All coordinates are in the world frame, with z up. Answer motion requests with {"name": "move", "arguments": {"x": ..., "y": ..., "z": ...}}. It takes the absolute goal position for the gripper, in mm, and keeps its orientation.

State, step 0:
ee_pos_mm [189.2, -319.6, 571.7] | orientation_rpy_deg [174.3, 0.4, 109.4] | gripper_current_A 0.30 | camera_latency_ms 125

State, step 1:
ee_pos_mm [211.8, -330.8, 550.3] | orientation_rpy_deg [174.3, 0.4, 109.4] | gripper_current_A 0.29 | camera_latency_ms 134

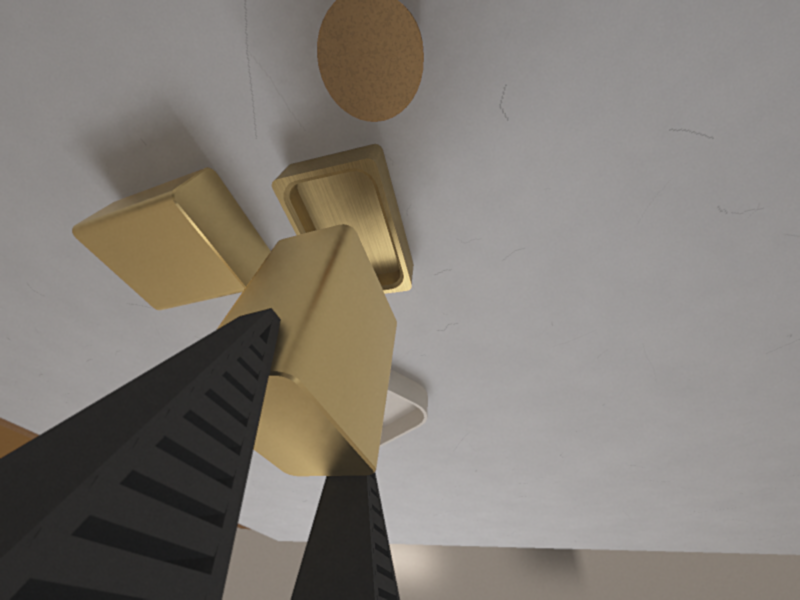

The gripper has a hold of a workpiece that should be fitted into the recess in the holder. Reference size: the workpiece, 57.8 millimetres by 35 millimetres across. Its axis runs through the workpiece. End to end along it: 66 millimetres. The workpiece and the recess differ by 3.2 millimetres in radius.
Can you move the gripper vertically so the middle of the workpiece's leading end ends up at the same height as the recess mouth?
{"name": "move", "arguments": {"x": 211.8, "y": -330.8, "z": 518.6}}
